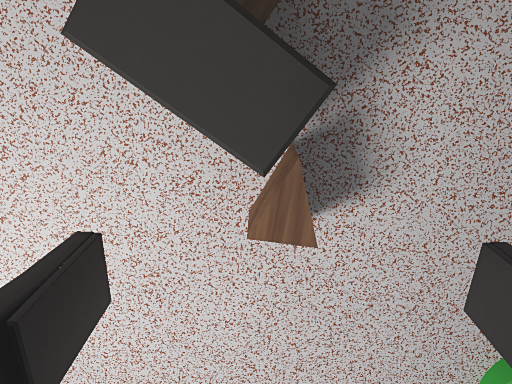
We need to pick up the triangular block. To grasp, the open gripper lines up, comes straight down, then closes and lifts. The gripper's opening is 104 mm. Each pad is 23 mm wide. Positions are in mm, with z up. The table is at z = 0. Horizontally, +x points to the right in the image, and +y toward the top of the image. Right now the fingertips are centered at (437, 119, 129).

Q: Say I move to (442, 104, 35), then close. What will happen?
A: It's held firmly, and lifts cleanly.

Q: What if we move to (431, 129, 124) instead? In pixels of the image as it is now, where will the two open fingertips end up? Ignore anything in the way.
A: (86, 227) and (447, 236)

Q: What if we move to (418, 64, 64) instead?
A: (139, 289) and (339, 294)

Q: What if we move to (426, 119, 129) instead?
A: (69, 267) and (432, 276)

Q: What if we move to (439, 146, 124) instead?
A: (107, 172) and (488, 182)

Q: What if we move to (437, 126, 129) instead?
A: (103, 245) and (477, 254)

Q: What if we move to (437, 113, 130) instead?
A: (108, 287) and (469, 296)
